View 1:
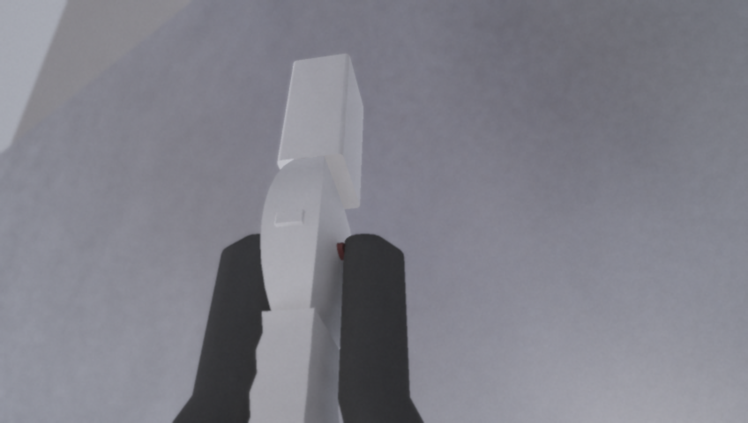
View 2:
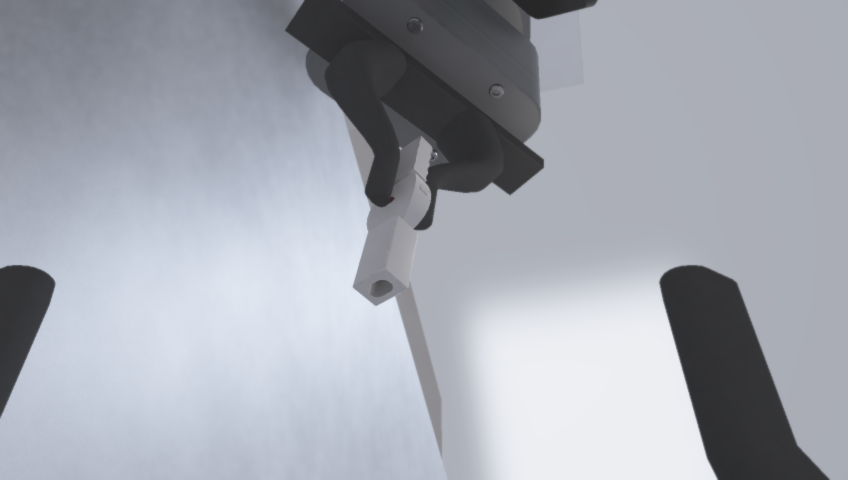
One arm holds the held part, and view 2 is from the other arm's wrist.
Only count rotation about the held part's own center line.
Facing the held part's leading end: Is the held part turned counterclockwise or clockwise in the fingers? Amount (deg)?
10.4° clockwise

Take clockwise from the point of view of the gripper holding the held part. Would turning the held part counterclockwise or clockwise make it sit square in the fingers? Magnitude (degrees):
10.4° clockwise

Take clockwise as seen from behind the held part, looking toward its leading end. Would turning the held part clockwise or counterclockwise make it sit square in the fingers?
clockwise

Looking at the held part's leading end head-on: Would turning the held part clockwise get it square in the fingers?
no
